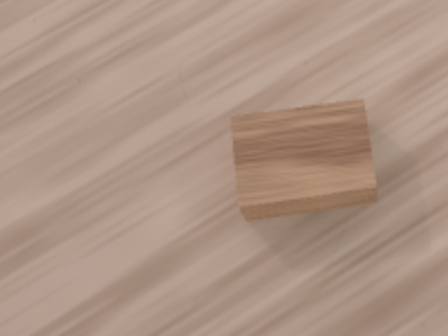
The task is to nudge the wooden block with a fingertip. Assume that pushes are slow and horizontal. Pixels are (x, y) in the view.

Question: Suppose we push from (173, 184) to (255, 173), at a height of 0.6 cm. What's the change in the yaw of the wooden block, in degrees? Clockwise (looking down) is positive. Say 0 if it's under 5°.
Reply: 0
